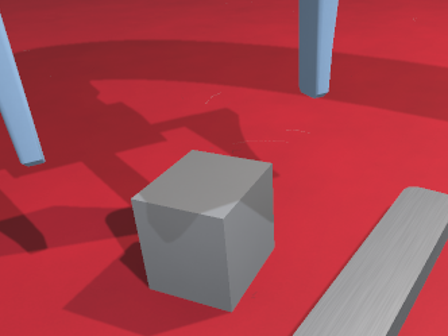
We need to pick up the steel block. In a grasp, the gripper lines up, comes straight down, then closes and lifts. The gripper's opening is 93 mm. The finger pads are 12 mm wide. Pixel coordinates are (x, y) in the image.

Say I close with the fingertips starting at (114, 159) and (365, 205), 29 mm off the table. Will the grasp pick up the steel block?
Yes.
